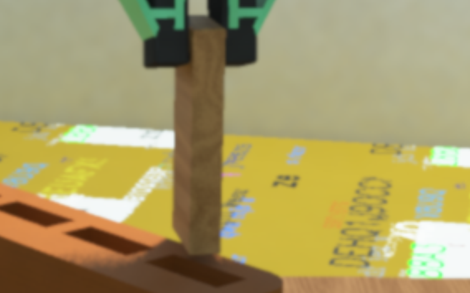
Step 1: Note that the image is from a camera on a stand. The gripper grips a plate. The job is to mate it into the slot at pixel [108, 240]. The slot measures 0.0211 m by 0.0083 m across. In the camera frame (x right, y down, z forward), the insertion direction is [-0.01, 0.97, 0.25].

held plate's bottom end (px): (195, 240)
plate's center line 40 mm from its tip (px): (199, 50)
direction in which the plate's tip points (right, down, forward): [-0.01, 0.97, 0.25]
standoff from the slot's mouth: 1.4 mm
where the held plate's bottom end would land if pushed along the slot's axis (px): (195, 247)
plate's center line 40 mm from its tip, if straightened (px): (199, 50)

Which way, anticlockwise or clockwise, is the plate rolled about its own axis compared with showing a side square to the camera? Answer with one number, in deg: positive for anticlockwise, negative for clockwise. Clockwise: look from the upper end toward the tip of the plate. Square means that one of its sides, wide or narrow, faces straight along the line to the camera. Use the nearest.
11

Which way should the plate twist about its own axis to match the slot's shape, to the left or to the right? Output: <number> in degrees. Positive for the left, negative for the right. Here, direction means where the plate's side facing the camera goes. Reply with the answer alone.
-33

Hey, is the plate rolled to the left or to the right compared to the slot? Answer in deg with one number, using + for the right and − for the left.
-33

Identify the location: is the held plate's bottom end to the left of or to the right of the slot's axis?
right

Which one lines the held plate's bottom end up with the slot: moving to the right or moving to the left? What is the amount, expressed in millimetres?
left, 18.4 mm

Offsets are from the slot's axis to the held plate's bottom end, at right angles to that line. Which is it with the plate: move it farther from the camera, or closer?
Move it farther from the camera, 4.0 mm.

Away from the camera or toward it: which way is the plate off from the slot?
toward
